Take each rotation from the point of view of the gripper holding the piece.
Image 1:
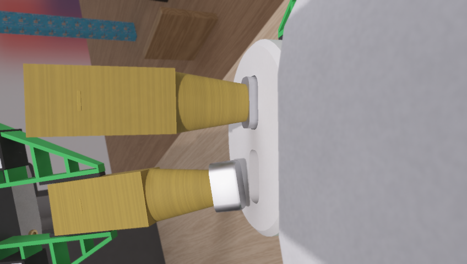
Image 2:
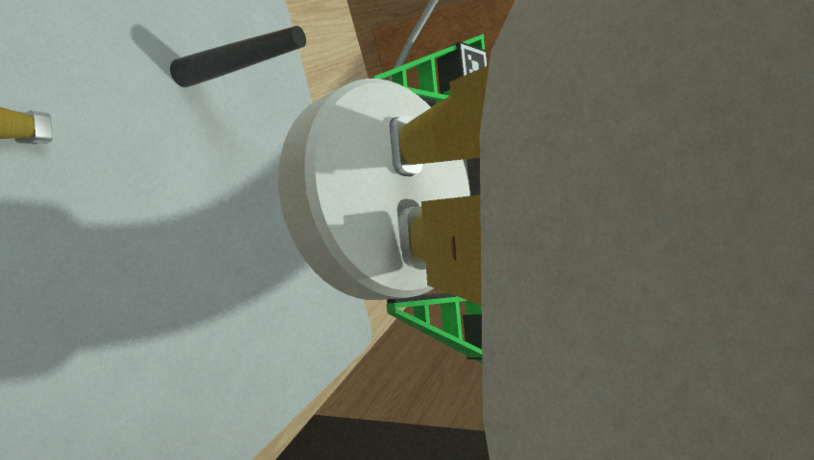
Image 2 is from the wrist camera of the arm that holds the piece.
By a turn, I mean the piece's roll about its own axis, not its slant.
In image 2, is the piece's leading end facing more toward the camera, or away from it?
Away
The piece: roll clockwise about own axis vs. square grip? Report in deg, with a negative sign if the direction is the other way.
-3
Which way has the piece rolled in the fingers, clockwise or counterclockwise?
Counterclockwise
